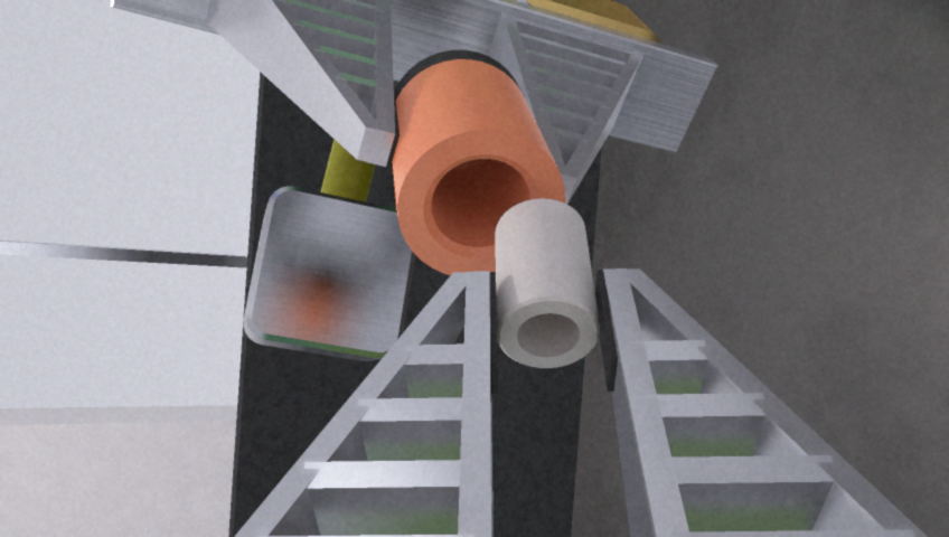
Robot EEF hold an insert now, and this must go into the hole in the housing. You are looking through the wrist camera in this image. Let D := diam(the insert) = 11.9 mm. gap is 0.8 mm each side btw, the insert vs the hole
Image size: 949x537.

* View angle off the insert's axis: 39°
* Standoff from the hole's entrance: 5 mm
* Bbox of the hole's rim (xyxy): [432, 162, 532, 251]
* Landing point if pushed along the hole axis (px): [533, 217]
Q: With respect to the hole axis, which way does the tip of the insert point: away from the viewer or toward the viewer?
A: Toward
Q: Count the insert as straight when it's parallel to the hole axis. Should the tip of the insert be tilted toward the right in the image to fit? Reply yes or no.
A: no
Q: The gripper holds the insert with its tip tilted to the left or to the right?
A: The tip is tilted to the right.
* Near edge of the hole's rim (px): [467, 165]
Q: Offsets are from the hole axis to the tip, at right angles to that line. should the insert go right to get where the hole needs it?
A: no
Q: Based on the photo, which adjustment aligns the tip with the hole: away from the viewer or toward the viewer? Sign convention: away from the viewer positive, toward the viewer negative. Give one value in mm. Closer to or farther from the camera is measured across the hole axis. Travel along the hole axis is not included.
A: -4
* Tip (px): [540, 234]
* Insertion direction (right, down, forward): [-0.12, -0.54, 0.83]
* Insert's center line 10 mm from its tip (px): [544, 286]
